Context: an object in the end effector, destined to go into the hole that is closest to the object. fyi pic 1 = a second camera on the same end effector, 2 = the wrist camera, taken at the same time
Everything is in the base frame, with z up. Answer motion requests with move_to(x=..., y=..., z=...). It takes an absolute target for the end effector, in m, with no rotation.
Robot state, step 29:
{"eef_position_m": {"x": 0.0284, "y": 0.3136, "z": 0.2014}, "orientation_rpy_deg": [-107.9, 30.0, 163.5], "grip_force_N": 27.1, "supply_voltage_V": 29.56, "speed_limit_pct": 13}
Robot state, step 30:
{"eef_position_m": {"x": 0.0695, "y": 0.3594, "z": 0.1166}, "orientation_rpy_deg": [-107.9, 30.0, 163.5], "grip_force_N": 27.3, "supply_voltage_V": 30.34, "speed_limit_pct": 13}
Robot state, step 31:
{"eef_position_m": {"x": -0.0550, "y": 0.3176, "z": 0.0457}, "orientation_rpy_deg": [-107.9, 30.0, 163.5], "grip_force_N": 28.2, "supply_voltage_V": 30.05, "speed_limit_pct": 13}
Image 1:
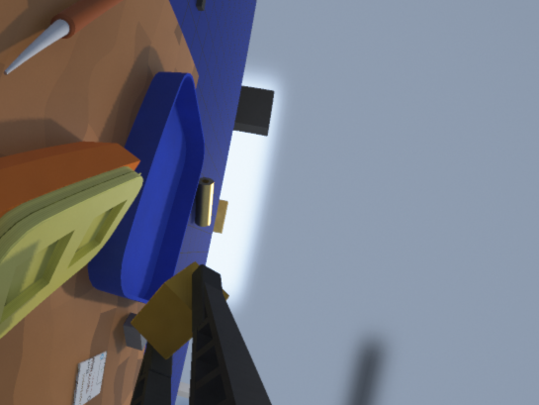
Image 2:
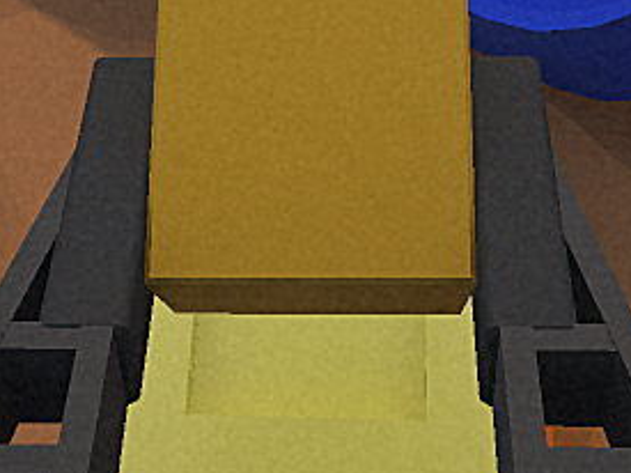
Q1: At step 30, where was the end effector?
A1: {"x": 0.0695, "y": 0.3594, "z": 0.1166}
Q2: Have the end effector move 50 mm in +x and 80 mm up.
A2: move_to(x=-0.0050, y=0.3176, z=0.1257)
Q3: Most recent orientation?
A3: [-107.9, 30.0, 163.5]
